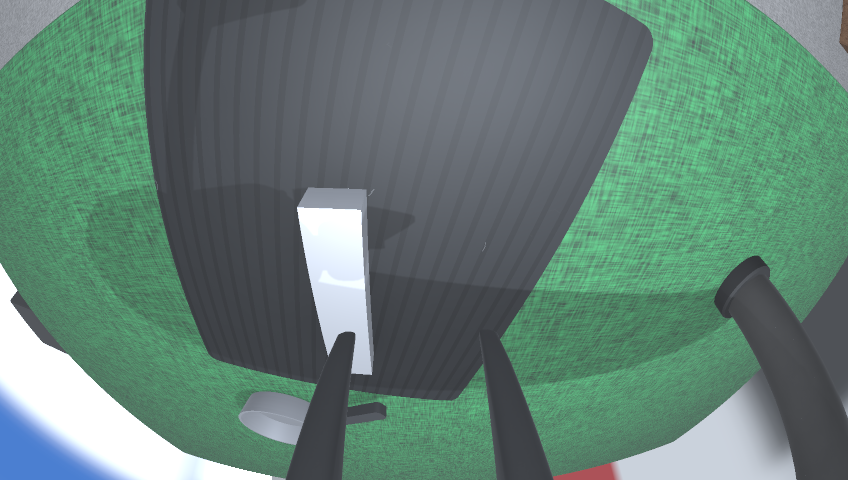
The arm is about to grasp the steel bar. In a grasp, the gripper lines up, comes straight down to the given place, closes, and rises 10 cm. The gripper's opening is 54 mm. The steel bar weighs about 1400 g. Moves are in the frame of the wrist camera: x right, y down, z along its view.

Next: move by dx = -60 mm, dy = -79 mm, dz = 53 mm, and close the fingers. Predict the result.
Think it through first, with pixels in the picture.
Open fingertips: [280, 179] and [363, 174]
Their height above the table: 8 mm
Way in: clear.
Between the pads: nothing. They close 8 mm to the side of it.
Answer: The fingers miss it, and close on air.

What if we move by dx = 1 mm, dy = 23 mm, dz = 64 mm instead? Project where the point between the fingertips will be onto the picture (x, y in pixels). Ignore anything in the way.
[420, 340]

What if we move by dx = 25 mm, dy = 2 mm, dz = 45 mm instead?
[463, 316]
